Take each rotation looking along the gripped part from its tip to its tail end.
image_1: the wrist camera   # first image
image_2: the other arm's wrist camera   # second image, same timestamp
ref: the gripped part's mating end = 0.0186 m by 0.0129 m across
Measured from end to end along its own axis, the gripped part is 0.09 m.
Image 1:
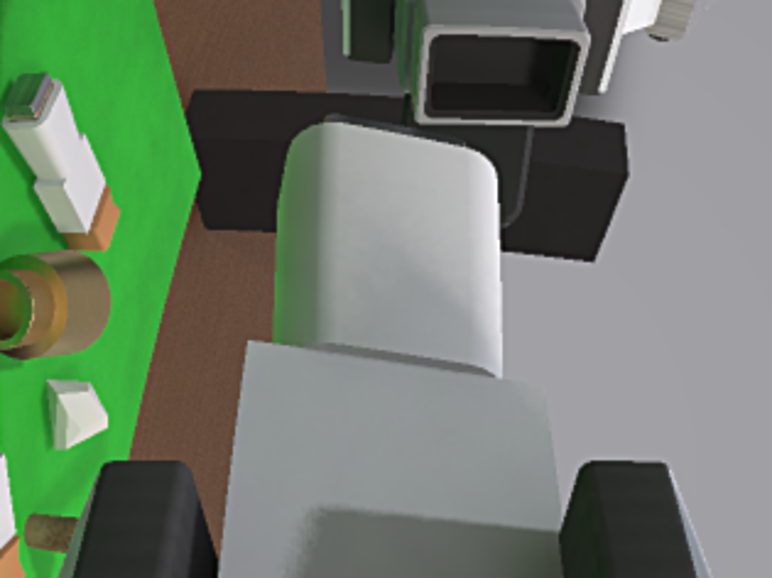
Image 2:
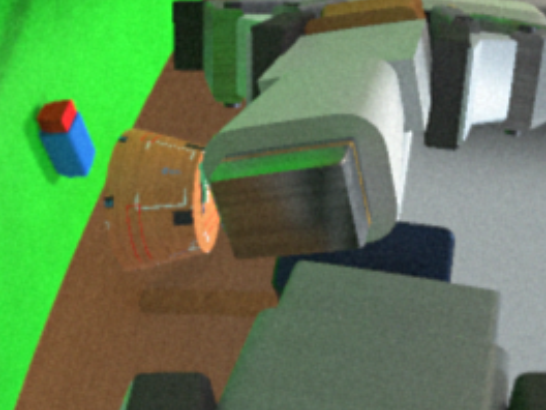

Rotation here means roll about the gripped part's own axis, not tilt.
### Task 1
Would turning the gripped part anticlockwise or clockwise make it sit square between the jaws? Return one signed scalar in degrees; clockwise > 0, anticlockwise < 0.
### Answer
+13

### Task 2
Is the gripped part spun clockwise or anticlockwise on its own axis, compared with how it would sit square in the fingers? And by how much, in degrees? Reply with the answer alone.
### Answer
anticlockwise, 13°
